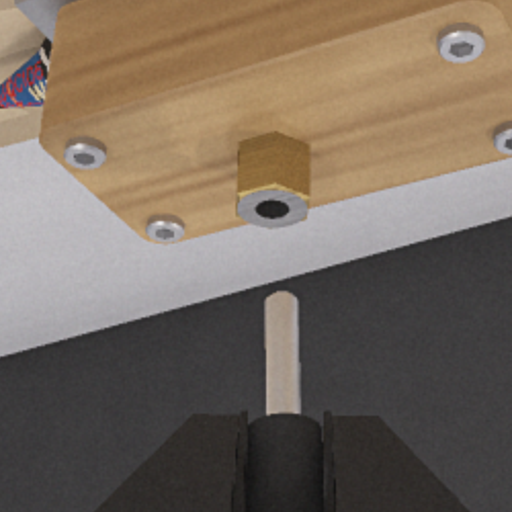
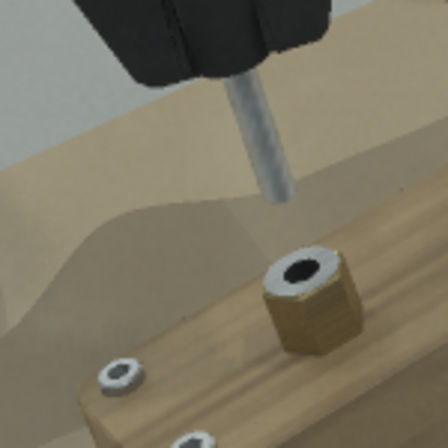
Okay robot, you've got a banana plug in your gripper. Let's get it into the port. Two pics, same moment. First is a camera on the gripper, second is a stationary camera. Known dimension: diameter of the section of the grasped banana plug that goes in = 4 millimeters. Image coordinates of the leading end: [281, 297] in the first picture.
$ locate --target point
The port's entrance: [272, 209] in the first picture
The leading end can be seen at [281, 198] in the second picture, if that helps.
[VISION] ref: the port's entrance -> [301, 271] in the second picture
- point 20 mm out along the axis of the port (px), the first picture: [269, 352]
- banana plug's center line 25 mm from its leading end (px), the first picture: [285, 487]
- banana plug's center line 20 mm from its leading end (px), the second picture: [228, 42]
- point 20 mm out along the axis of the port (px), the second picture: [245, 128]
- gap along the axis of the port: 11.5 mm
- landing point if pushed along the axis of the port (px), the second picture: [312, 279]
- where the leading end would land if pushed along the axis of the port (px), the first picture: [282, 218]
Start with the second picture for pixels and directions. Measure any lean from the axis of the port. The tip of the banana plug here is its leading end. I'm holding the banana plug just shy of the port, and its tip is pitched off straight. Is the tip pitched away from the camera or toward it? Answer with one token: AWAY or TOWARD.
TOWARD
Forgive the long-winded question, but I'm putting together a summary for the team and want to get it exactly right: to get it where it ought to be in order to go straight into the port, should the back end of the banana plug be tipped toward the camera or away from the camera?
Toward
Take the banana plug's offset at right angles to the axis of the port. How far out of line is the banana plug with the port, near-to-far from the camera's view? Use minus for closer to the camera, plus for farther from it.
-2.5 mm
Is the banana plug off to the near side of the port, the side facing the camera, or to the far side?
near
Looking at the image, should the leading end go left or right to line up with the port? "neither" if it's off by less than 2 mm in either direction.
neither
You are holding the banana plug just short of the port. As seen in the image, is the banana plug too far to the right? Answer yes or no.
Yes
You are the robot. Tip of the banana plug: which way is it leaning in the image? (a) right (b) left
b
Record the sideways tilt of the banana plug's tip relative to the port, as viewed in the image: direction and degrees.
Left, 2°
